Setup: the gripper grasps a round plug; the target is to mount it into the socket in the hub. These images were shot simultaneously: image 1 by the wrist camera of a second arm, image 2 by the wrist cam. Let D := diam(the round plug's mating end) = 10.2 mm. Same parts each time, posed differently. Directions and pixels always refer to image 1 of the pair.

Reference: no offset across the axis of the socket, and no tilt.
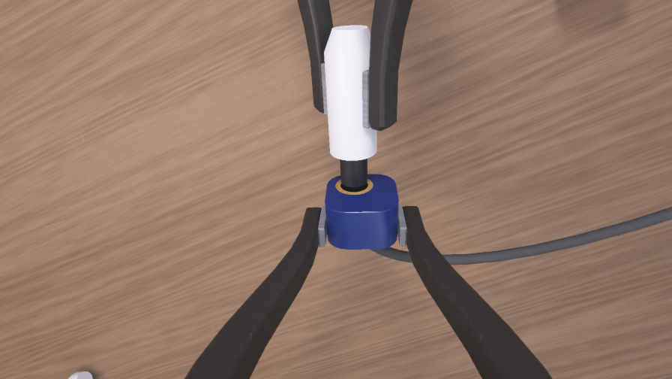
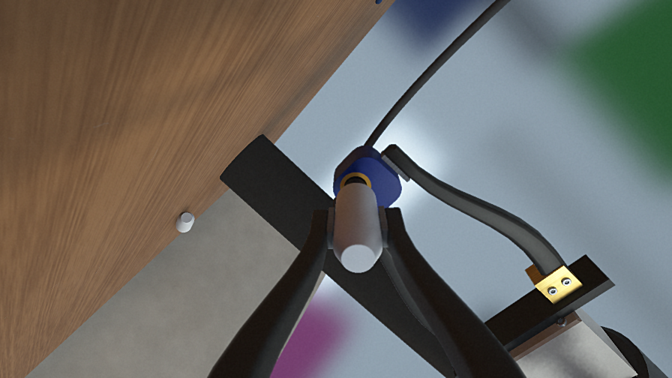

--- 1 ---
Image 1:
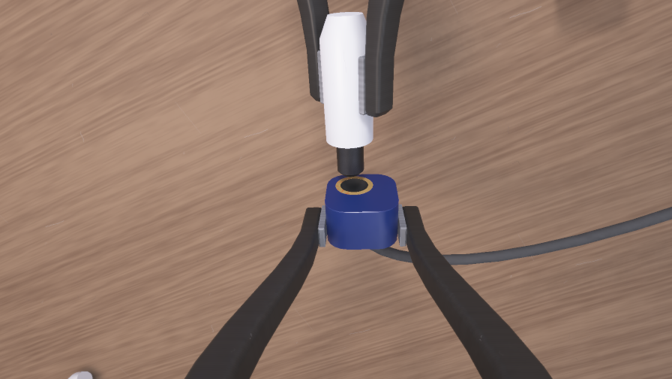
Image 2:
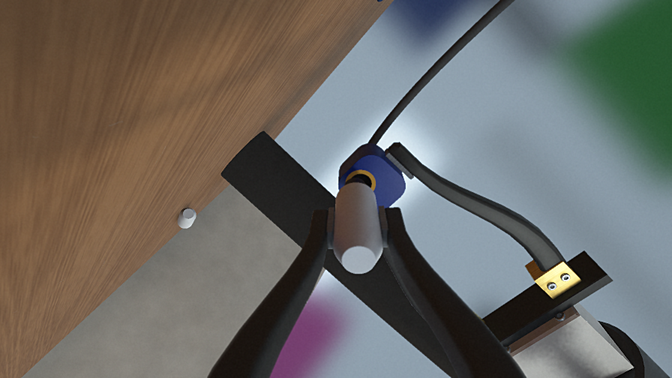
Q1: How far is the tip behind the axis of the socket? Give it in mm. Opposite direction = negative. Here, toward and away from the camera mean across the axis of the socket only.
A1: 2.5
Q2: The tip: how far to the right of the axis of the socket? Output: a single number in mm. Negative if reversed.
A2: -1.2
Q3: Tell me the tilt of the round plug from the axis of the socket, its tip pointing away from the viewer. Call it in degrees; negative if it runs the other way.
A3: 0.5
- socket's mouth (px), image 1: (354, 185)
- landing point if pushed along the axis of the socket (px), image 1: (351, 182)
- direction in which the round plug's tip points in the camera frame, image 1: [0.05, 0.86, 0.51]
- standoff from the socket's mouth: 4.2 mm

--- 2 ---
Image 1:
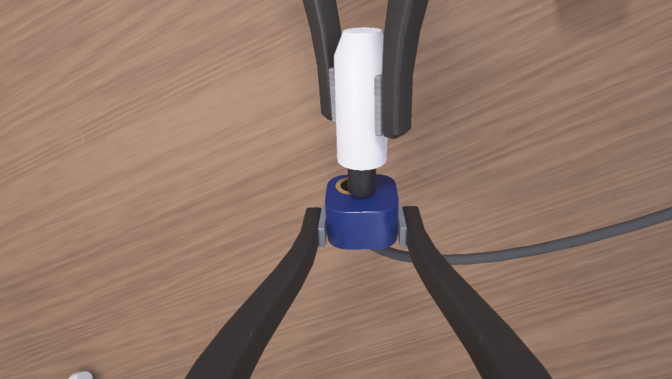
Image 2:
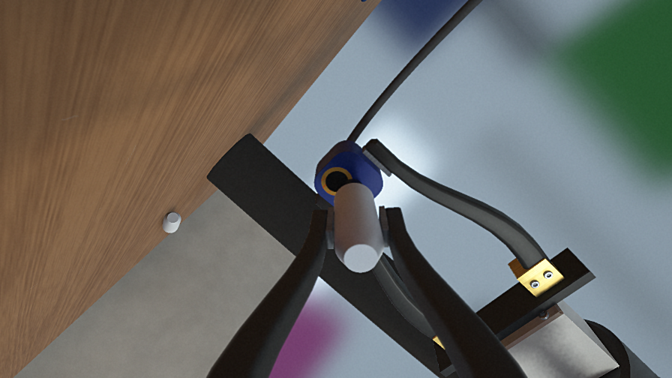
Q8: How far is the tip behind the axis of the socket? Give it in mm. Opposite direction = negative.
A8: -7.0
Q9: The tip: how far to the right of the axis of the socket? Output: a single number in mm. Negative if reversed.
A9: 2.7
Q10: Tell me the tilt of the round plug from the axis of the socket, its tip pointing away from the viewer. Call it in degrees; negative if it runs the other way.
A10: 0.9
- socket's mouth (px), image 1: (354, 185)
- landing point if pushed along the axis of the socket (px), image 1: (361, 194)
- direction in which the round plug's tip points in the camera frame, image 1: [0.03, 0.86, 0.51]
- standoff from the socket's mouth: 0.6 mm
